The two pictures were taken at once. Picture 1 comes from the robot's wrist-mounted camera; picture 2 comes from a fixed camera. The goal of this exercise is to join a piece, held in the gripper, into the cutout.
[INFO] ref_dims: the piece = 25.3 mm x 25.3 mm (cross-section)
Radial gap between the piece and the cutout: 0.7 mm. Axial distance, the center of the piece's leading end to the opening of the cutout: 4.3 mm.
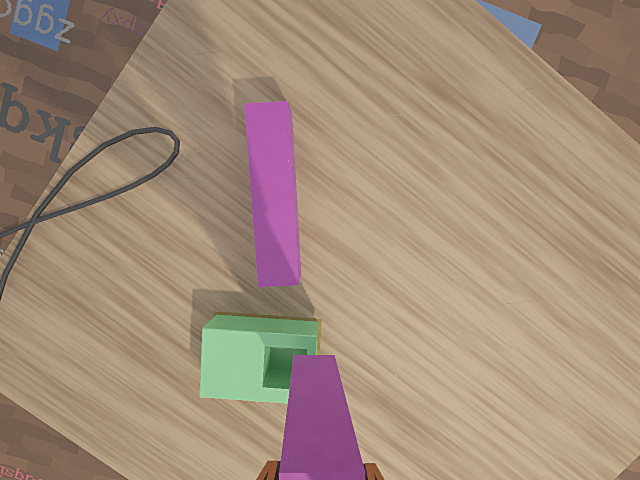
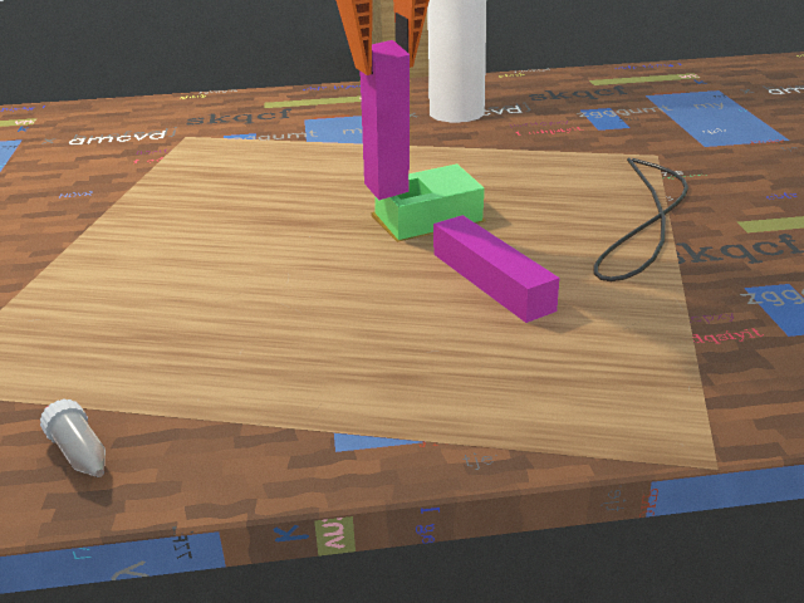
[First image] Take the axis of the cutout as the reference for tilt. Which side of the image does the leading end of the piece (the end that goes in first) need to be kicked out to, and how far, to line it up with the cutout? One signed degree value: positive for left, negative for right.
-2°

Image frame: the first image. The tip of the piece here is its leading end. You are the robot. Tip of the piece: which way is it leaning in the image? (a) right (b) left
b

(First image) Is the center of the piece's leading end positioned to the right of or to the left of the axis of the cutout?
Right

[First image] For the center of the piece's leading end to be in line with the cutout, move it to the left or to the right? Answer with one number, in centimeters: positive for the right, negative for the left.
-1.9

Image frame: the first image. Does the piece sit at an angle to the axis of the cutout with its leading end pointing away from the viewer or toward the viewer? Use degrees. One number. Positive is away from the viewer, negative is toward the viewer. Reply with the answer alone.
6
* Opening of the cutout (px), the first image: (284, 368)
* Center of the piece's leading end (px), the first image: (313, 375)
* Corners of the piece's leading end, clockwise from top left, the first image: (293, 354), (334, 354), (334, 396), (292, 396)
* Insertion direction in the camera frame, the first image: [0.01, -0.07, 1.00]
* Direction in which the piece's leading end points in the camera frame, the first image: [-0.04, 0.02, 1.00]
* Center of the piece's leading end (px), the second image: (386, 187)
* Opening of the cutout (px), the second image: (409, 188)
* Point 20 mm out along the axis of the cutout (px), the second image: (409, 164)
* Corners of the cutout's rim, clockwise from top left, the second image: (386, 184), (417, 177), (432, 192), (400, 199)
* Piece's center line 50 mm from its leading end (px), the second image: (385, 129)
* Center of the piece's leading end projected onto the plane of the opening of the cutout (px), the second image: (386, 192)
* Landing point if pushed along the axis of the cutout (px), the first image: (314, 372)
